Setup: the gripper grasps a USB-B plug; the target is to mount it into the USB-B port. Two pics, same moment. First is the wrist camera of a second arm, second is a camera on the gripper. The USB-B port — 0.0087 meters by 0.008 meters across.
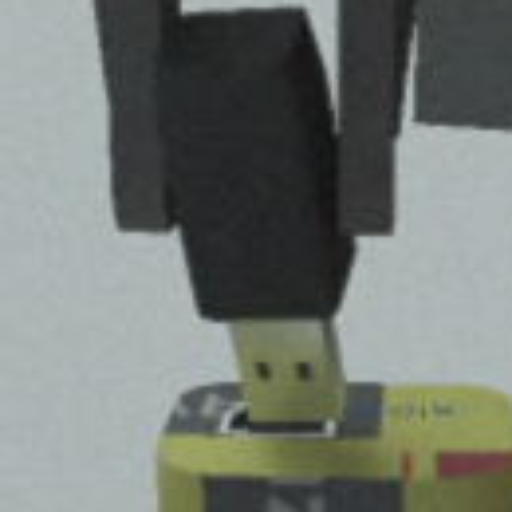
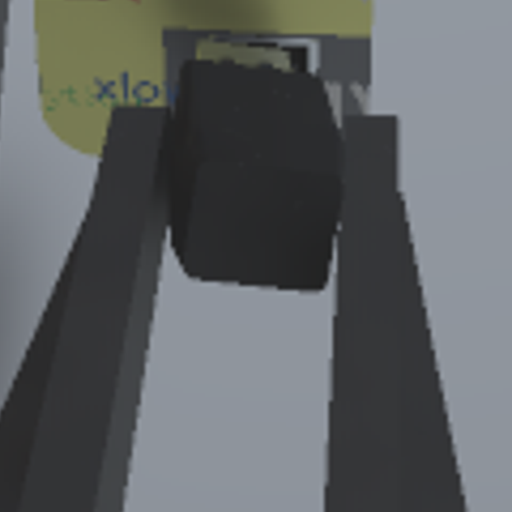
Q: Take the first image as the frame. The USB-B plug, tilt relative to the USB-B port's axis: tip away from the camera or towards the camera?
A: away

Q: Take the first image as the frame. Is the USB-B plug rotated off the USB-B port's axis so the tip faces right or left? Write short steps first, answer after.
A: Tip at (302, 397)
30 mm back along its center line: (243, 101)
If it were straight, that would be at (298, 62)
The difference has a component of 54.9 px left
At about 12.07 px/mm, that's 54.9 / 12.07 = 4.5 mm
Its rear end leans asin(4.5 / 30) = 9° that way, so its tip points right
Final answer: right

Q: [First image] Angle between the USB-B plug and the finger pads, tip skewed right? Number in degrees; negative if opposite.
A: 7

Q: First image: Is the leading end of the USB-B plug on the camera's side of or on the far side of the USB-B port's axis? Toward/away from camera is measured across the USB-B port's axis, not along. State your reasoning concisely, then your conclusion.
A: The first image: tip at (302, 397), USB-B port at (279, 418)
The second image: tip at (236, 81), USB-B port at (262, 77)
Let g be the gap along the axis, d the offset away from the first image's camera, and s the offset to the right in the first image
s ≈ 2.1 mm
In the first image it looks 1.8 mm out along the axis: 0.95 g + 0.32 d = 1.8
In the second image it looks 0.7 mm out along the axis: 0.6 g + 0.79 d + 0.13 s = 0.7
Solving: g = 2.3 mm, d = -1.2 mm
Final answer: camera's side

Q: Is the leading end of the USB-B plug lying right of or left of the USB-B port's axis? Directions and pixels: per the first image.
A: right

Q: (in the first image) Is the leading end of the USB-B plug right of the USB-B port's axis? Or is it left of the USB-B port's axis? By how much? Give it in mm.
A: right, 2.1 mm

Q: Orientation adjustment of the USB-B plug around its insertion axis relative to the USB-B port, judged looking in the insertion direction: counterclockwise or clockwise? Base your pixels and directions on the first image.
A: counterclockwise

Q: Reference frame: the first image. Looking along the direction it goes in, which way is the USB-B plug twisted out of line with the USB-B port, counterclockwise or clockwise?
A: It's twisted 8° clockwise out of line.

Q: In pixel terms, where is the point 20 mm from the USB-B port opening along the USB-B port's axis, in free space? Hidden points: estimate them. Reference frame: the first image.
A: (276, 201)

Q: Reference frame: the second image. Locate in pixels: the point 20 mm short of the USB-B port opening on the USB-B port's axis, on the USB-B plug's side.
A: (247, 215)

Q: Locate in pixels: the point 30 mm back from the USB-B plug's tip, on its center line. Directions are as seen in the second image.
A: (258, 199)

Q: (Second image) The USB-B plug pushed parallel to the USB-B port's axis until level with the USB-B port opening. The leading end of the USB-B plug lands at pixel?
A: (238, 66)

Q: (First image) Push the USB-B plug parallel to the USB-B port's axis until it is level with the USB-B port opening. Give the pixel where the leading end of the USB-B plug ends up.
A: (302, 423)
